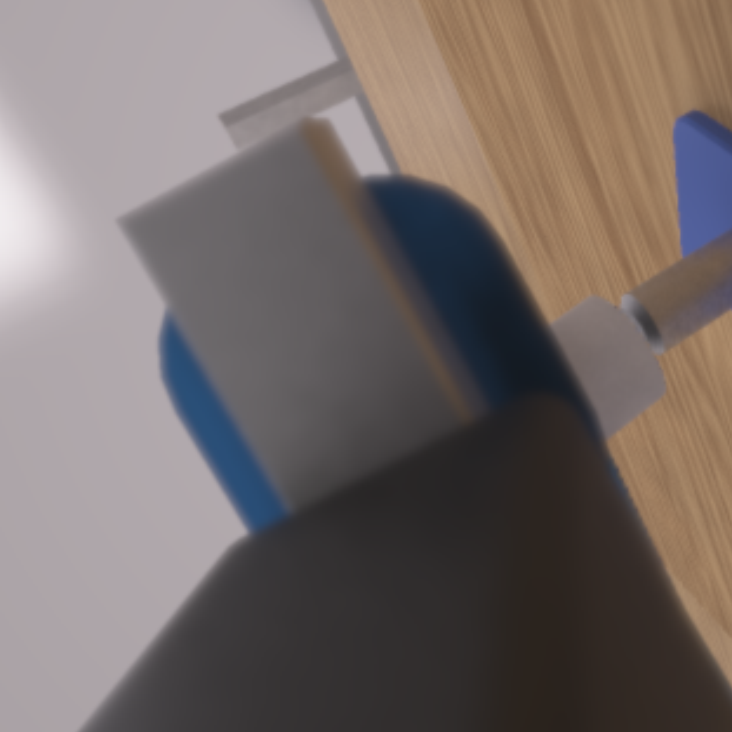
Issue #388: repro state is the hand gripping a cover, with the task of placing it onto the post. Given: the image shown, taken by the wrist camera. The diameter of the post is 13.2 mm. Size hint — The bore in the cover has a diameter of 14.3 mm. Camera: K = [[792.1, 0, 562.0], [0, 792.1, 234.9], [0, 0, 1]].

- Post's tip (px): (633, 330)
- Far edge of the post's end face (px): (627, 334)
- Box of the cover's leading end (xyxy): [588, 294, 667, 396]
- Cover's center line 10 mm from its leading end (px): (581, 378)
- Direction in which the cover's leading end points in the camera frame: [0.79, -0.53, 0.31]
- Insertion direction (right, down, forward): [0.83, -0.48, 0.29]
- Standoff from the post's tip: 0.5 cm
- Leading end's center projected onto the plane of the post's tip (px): (647, 331)
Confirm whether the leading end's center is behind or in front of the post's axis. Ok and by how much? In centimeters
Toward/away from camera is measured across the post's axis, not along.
In front, 0.6 cm
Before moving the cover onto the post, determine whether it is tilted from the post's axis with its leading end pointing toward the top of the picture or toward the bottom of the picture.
Up
